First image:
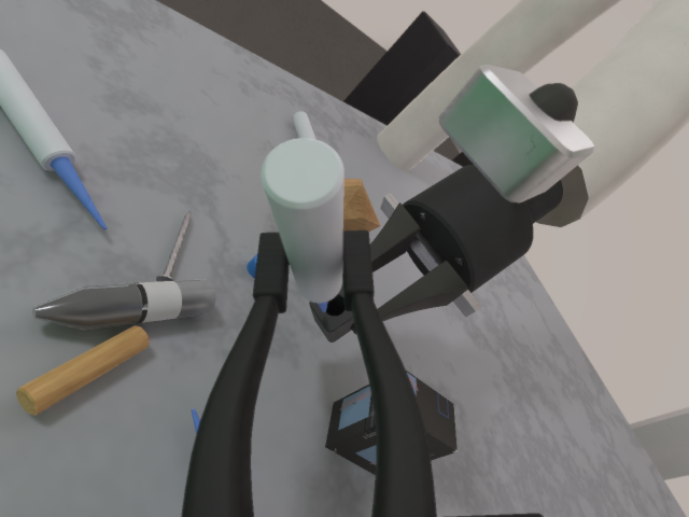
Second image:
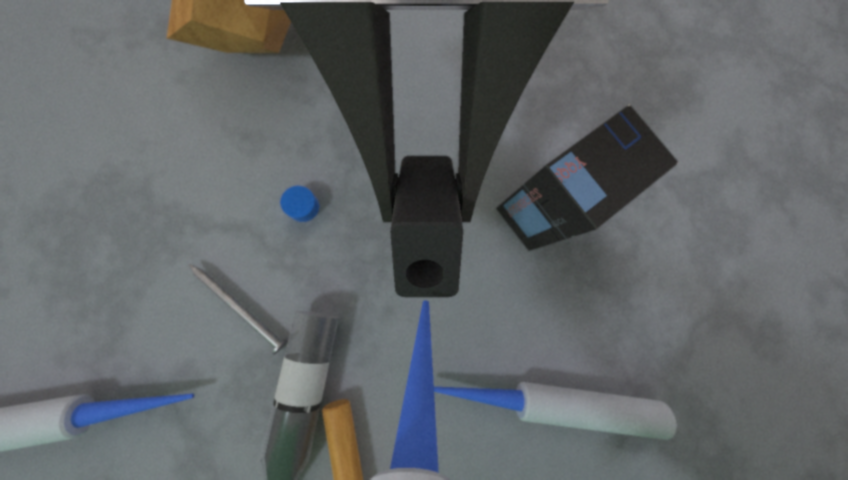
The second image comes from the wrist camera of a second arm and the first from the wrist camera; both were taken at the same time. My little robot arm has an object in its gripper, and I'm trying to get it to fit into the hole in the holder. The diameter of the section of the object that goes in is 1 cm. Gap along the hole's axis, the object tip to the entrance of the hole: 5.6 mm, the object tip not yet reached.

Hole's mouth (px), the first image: (334, 304)
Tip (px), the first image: (324, 310)
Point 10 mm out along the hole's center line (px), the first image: (334, 300)
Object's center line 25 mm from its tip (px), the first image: (322, 297)
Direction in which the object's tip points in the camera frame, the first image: [-0.01, 0.36, 0.93]
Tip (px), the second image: (425, 302)
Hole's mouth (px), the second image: (424, 274)
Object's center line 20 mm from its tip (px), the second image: (422, 358)
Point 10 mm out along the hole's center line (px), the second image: (424, 297)
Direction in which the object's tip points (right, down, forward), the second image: [0.05, -0.57, 0.82]
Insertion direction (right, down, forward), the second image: [0.00, -0.59, 0.81]
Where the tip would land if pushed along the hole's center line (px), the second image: (425, 289)
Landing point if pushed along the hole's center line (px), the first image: (324, 312)
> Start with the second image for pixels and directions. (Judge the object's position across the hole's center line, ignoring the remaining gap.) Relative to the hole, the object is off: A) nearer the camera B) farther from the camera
B
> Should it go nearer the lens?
Yes
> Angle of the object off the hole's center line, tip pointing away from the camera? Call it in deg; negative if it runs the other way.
1
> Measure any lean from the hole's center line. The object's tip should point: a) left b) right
a
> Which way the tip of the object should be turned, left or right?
It should be turned to the left.
